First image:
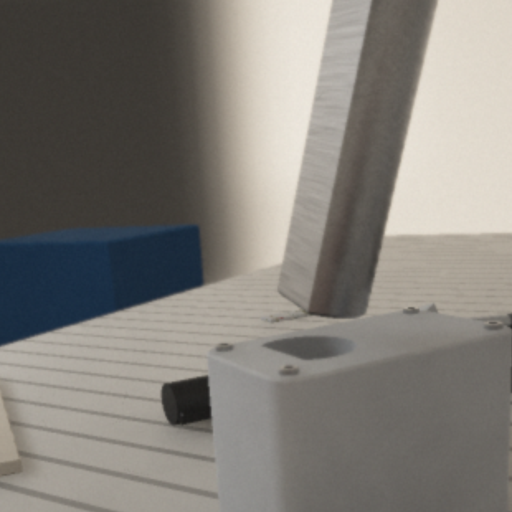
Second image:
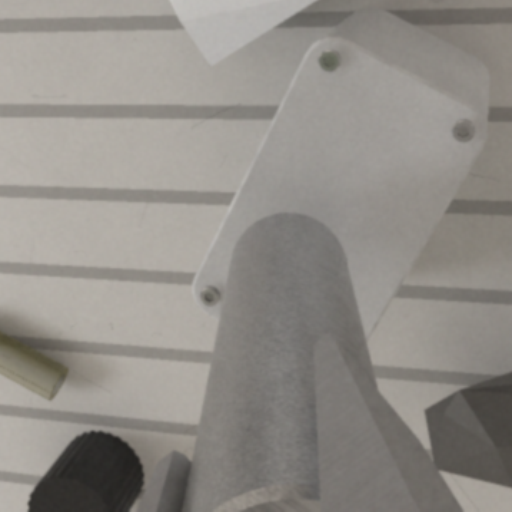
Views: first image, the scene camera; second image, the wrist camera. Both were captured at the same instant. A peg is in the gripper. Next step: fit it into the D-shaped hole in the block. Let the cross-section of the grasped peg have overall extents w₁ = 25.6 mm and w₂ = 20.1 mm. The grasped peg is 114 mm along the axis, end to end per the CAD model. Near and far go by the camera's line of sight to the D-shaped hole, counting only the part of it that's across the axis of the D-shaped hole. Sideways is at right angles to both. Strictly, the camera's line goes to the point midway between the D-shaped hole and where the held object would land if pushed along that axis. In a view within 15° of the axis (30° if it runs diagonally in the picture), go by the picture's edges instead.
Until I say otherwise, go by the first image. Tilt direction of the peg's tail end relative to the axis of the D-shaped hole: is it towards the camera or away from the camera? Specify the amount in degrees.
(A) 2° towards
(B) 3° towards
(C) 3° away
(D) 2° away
A

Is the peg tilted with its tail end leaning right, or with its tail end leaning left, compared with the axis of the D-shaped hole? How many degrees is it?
right, 14°

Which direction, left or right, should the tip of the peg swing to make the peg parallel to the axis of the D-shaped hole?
right

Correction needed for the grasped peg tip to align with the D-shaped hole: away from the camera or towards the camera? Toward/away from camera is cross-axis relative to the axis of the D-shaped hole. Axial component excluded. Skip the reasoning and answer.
towards

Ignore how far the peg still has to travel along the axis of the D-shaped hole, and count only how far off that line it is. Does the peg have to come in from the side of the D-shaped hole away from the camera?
Yes

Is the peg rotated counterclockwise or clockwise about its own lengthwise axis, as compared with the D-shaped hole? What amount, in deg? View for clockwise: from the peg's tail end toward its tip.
clockwise, 10°

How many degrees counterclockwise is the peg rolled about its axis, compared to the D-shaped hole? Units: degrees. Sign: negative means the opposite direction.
-10

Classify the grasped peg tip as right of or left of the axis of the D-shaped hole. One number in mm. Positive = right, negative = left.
3.2

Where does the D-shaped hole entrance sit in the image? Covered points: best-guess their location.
(306, 347)

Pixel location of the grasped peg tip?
(316, 306)

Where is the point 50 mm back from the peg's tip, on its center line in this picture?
(358, 104)

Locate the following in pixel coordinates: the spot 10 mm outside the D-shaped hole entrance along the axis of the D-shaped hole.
(304, 309)

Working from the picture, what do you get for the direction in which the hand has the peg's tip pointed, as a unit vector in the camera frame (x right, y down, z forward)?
[-0.15, 0.94, 0.32]

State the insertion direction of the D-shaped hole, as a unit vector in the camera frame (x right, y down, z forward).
[0.08, 0.96, 0.27]

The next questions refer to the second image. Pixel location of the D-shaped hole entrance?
(291, 267)

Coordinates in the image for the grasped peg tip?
(288, 268)

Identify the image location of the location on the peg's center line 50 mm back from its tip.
(290, 356)

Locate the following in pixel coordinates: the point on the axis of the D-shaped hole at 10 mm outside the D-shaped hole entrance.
(282, 283)

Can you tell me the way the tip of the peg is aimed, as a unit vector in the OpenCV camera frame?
[0.05, -0.16, 0.99]

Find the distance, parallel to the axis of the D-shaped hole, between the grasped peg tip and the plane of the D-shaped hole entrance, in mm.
10.3 mm

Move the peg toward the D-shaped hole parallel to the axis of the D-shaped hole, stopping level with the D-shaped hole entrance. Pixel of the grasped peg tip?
(297, 251)

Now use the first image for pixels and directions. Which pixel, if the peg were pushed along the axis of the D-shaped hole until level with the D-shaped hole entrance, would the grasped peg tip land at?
(318, 344)
